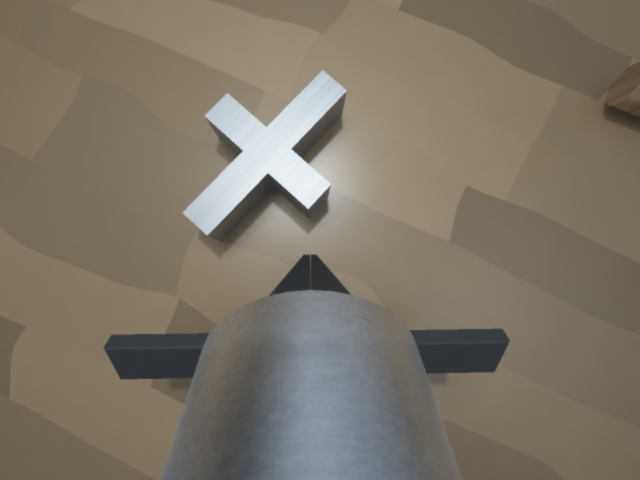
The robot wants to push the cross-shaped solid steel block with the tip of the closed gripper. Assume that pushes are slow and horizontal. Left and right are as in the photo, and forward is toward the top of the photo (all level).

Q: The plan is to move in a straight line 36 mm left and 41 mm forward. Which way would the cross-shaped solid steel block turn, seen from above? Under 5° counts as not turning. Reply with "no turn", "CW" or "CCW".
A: CW

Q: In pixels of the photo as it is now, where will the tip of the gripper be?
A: (234, 178)
